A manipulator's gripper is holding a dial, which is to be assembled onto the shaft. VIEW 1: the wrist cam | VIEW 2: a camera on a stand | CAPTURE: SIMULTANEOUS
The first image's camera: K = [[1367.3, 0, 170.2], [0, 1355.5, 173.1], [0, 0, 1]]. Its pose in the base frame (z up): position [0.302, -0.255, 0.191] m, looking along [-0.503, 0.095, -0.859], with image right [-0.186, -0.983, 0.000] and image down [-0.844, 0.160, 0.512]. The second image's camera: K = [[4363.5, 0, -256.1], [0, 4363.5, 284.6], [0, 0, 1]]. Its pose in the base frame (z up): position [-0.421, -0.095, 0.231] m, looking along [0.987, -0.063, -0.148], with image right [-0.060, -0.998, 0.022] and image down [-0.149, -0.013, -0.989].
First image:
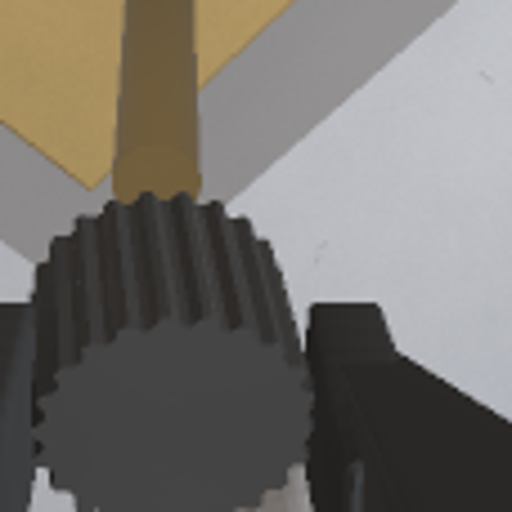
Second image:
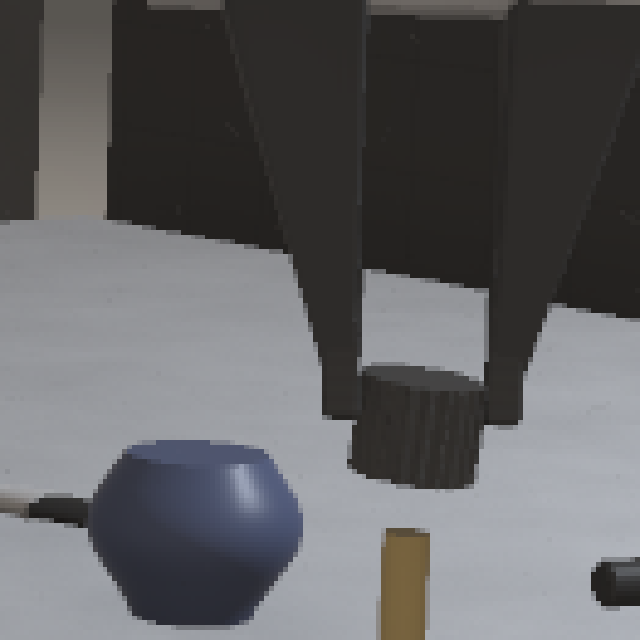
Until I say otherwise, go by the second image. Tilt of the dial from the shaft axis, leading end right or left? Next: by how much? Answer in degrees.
Left, 5°
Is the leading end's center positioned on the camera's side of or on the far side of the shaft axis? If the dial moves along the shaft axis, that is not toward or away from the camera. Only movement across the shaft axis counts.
Camera's side
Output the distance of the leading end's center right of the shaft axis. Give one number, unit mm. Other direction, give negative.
0
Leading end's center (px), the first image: (156, 297)
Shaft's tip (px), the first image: (156, 183)
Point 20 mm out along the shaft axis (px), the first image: (154, 329)
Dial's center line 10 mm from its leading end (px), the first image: (168, 379)
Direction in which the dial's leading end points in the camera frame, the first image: [-0.10, -0.52, 0.85]
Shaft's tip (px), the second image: (406, 532)
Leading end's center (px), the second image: (410, 474)
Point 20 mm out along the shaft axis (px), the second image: (412, 407)
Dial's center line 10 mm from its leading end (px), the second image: (419, 411)
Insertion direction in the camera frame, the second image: [-0.02, 0.99, 0.15]
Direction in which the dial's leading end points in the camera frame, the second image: [-0.11, 0.98, 0.18]
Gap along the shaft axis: 10 mm
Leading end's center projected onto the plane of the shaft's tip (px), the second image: (407, 538)
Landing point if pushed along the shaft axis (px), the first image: (157, 227)
